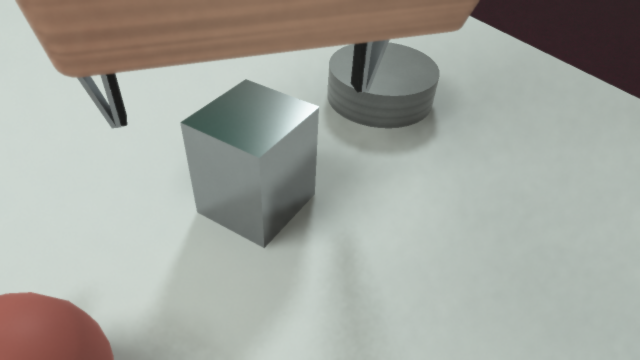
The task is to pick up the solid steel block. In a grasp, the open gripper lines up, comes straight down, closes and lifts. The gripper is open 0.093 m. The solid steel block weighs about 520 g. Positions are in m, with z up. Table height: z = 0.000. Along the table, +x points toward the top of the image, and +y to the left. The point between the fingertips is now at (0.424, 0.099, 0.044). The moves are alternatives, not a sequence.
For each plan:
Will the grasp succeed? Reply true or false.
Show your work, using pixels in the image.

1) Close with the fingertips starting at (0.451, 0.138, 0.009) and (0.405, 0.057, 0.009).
Open fingertips: (178, 130) and (344, 199)
Their height above the table: 0.009 m
Way in: clear.
The fingers overlap it by 0.039 m from their tips.
Width at the pads: 0.036 m
Once gripped, the pads press on it head-on.
Weight: about 520 g
Center of mass: (254, 162), 0.014 m horizontally from the middle of where it's gripped
The pads can hold that.
Answer: true

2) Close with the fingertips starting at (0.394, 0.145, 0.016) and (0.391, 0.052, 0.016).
Open fingertips: (125, 198) and (359, 211)
Their height above the table: 0.016 m
Way in: clear.
The fingers overlap it by 0.031 m from their tips.
They meet a corner or a slope.
That's too steep for friction to hold.
Answer: false

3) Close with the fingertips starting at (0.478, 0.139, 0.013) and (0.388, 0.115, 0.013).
Open fingertips: (187, 93) and (200, 218)
Their height above the table: 0.013 m
Way in: clear.
The fingers overlap it by 0.034 m from their tips.
They only catch its edge, so the first finger pushes it aside.
Answer: false

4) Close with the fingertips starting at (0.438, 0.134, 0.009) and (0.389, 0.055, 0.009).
Open fingertips: (180, 145) and (350, 226)
Their height above the table: 0.009 m
Way in: clear.
The fingers overlap it by 0.038 m from their tips.
Width at the pads: 0.036 m
Once gripped, the pads press on it head-on.
Weight: about 520 g
Center of mass: (254, 162), 0.003 m horizontally from the middle of where it's gripped
The pads can hold that.
Answer: true

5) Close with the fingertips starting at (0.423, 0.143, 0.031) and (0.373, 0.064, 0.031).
Open fingertips: (143, 126) and (331, 217)
Their height above the table: 0.031 m
Way in: clear.
The fingers overlap it by 0.016 m from their tips.
Width at the pads: 0.035 m
Once gripped, the pads press on it head-on.
Weight: about 520 g
Center of mass: (254, 162), 0.015 m horizontally from the middle of where it's gripped
The pads can hold that.
Answer: true

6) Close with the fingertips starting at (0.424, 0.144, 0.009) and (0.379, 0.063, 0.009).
Open fingertips: (152, 164) and (332, 246)
Their height above the table: 0.009 m
Way in: clear.
The fingers overlap it by 0.039 m from their tips.
Width at the pads: 0.036 m
Once gripped, the pads press on it head-on.
Weight: about 520 g
Center of mass: (254, 162), 0.012 m horizontally from the middle of where it's gripped
The pads can hold that.
Answer: true
